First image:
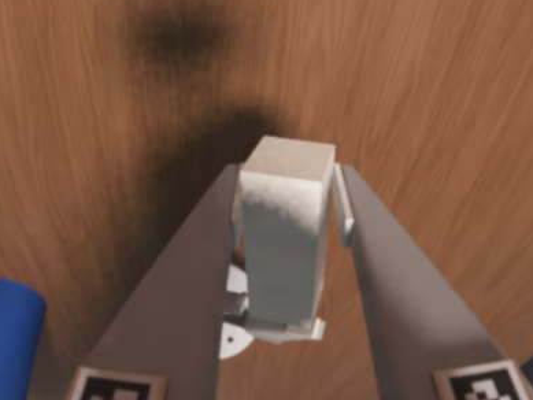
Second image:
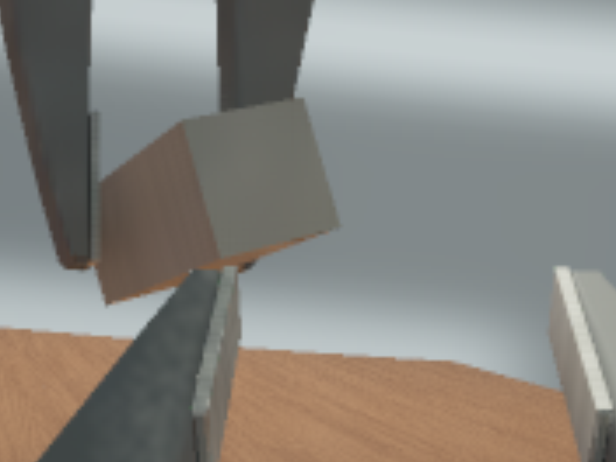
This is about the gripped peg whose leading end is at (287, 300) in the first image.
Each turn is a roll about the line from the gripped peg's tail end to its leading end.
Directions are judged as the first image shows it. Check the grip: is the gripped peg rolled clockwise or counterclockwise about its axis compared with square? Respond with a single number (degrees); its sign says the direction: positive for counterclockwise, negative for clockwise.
-15
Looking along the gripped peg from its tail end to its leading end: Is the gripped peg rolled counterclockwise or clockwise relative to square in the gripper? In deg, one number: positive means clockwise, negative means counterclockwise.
+15
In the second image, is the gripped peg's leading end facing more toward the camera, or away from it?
toward
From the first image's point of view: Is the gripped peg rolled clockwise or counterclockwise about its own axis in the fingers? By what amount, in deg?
clockwise, 15°
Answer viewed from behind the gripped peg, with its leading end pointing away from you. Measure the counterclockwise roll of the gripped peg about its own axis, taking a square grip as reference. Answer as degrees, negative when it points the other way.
-15
